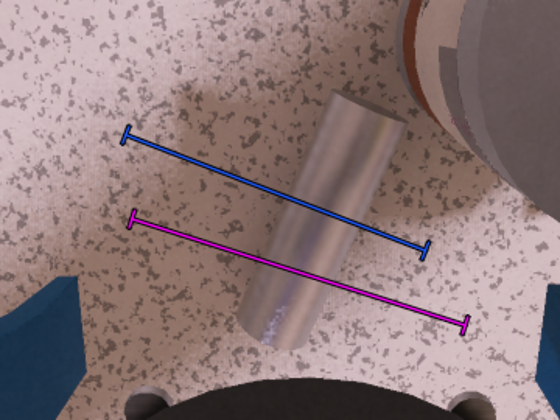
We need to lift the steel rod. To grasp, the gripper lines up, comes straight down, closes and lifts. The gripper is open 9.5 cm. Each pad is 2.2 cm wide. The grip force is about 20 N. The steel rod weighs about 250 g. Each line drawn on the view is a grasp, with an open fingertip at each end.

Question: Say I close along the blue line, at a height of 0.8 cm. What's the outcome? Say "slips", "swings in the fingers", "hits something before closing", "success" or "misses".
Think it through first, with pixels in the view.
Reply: Open fingertips: (125, 134) and (425, 250)
Way in: clear.
The fingers overlap it by 1.6 cm from their tips.
Width at the pads: 2.2 cm
Once gripped, the pads press on it head-on.
Weight: about 250 g
Center of mass: (318, 221), 0.2 cm horizontally from the middle of where it's gripped
The pads can hold that.
Answer: success
